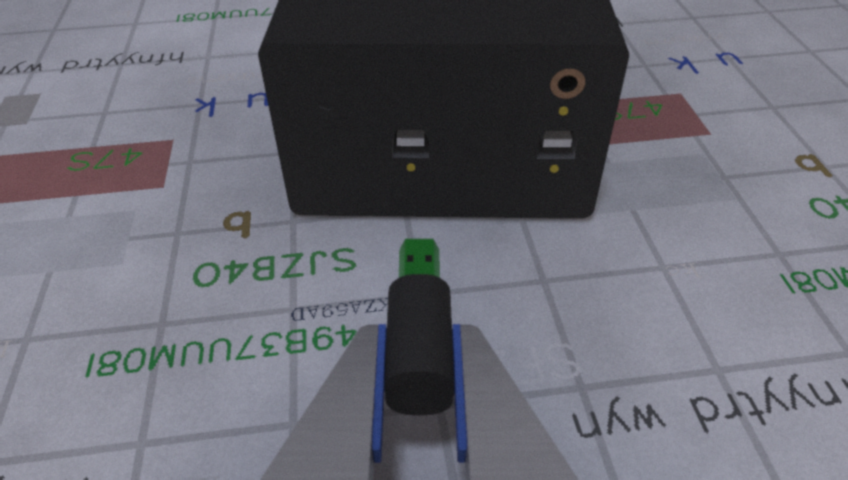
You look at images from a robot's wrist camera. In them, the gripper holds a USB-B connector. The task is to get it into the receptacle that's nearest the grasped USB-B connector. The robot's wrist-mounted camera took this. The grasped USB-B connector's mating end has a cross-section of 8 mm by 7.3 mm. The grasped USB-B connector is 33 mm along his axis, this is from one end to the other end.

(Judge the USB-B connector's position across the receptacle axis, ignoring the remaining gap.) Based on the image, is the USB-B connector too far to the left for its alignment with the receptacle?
No

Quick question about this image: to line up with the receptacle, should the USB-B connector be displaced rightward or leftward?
It should be displaced leftward.

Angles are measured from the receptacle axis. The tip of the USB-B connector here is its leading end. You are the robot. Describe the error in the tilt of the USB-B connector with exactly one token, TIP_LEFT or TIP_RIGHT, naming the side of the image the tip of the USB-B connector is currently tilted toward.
TIP_LEFT

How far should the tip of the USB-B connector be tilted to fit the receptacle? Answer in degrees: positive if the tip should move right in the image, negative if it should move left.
+2°

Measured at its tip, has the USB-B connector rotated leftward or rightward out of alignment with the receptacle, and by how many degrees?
Leftward, 2°

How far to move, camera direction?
1.0 mm toward the camera.
